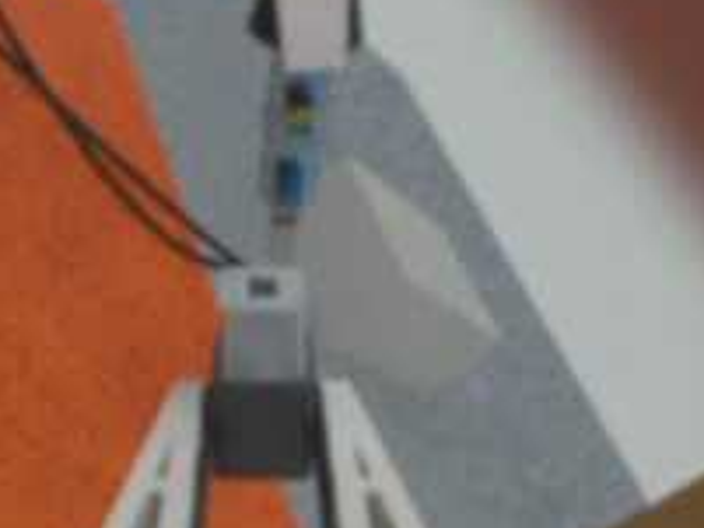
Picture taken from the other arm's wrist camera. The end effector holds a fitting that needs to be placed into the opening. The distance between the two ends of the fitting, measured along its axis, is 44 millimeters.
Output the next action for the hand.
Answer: Tilt the fitting's tail end 5° left and 8° away from the camera, pivoting on its leading end. Move the fitting 2.2 mm left. Then slide it straight in.
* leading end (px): (280, 254)
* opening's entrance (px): (262, 287)
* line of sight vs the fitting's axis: 60°
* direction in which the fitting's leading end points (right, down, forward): [-0.09, 0.83, 0.55]
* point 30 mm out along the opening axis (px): (263, 51)
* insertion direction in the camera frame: [0.00, 0.91, 0.42]
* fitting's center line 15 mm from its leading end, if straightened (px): (281, 138)
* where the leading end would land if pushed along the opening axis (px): (279, 287)
